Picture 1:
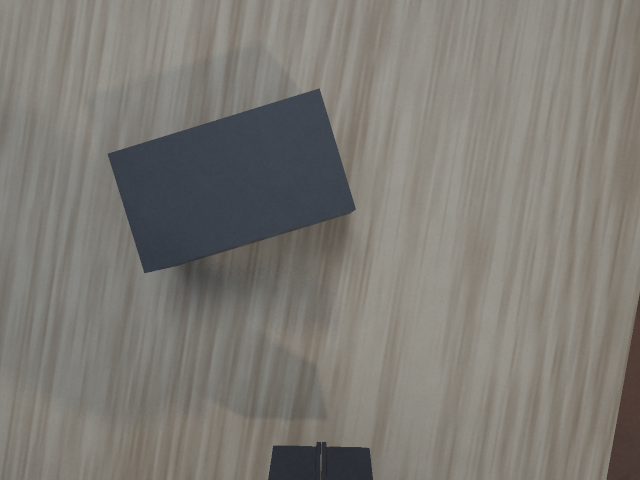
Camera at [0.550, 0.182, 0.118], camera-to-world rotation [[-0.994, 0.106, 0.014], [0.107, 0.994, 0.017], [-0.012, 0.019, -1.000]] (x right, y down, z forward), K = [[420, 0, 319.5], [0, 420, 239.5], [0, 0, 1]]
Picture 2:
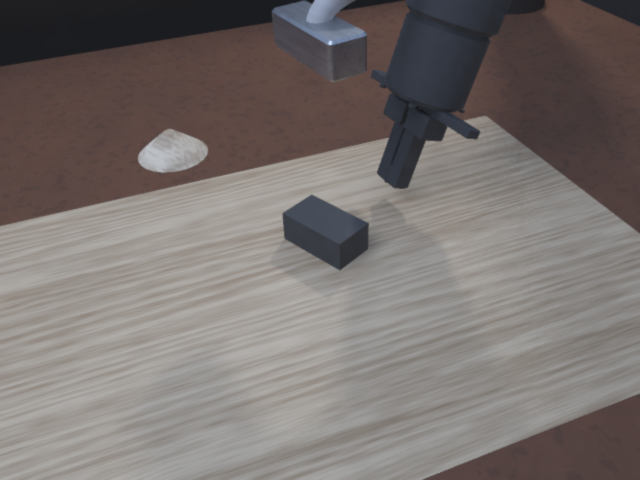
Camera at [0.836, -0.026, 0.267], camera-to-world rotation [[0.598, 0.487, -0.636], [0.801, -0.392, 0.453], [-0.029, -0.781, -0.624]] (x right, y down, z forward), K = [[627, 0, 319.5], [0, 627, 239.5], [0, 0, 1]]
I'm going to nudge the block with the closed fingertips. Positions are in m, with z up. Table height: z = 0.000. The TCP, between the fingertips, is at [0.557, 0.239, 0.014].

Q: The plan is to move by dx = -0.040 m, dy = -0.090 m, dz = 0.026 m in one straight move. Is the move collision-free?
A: Yes

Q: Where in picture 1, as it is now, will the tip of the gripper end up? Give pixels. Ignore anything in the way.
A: [484, 30]

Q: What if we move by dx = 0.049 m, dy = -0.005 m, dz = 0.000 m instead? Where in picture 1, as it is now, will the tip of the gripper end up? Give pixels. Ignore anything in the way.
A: [123, 459]

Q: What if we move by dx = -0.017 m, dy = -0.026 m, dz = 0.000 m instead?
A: [377, 348]
